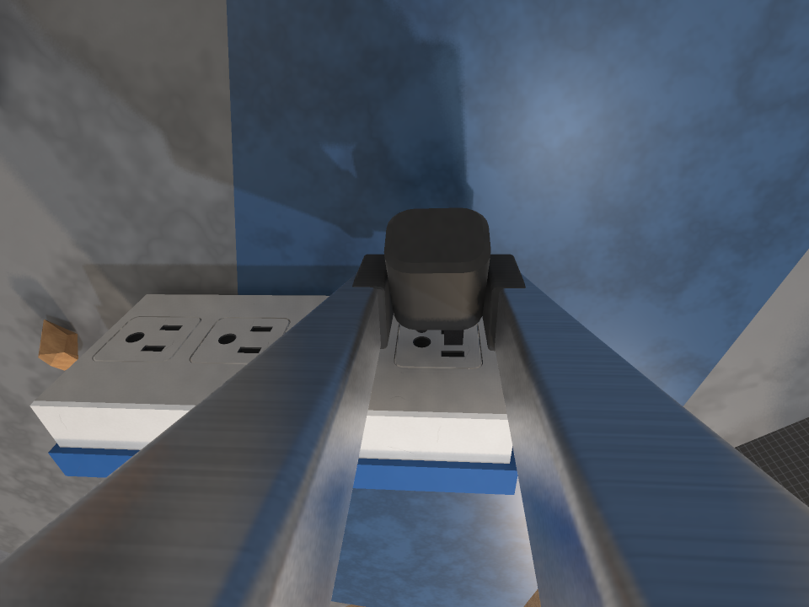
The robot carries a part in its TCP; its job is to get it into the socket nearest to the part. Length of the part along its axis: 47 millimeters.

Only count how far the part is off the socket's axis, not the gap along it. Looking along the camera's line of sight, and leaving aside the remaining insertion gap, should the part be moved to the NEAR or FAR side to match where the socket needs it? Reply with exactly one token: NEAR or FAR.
FAR

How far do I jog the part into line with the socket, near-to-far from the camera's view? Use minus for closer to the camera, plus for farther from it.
+1 mm

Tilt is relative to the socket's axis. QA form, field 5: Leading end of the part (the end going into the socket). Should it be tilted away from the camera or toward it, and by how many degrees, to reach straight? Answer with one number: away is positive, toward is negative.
-21°

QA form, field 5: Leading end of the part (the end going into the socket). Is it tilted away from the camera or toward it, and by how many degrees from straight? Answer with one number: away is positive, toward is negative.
21°
